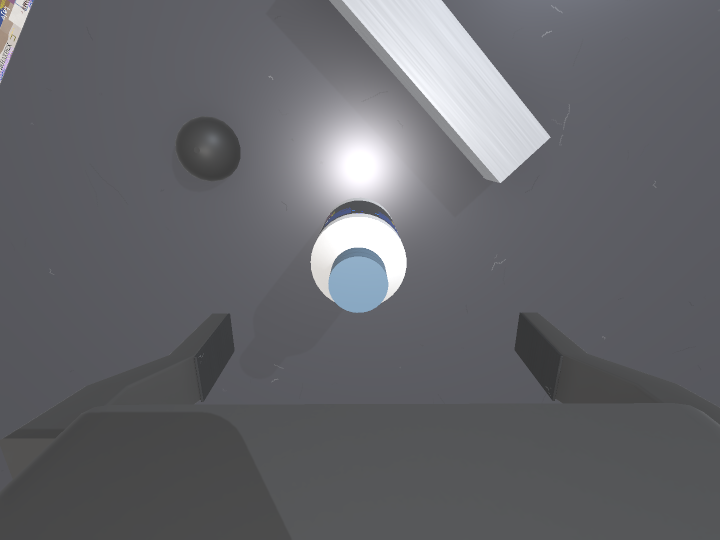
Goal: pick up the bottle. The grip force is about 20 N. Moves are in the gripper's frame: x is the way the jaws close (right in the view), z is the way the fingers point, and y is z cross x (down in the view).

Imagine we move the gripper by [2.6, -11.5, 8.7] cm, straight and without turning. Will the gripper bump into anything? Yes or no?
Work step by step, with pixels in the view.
Path of the gripper's tip: [374, 332] to [422, 32]
Height above the table: 15.2 cm to 6.5 cm
Nothing is in the way.
Answer: No

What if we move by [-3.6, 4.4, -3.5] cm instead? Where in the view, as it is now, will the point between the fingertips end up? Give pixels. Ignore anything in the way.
[259, 512]

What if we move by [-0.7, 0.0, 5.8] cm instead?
[357, 278]
